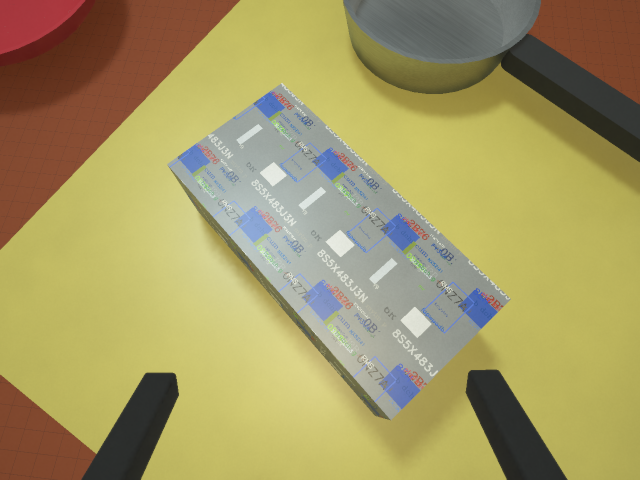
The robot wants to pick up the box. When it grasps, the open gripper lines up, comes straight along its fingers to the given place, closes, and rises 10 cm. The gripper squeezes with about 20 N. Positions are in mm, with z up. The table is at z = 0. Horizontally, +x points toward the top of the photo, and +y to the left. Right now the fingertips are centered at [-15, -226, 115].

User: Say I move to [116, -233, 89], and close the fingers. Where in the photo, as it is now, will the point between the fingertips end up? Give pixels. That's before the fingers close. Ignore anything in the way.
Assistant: [338, 92]

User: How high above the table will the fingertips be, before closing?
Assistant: 89 mm

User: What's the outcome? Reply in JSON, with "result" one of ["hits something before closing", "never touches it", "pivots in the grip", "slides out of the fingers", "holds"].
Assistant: {"result": "never touches it"}
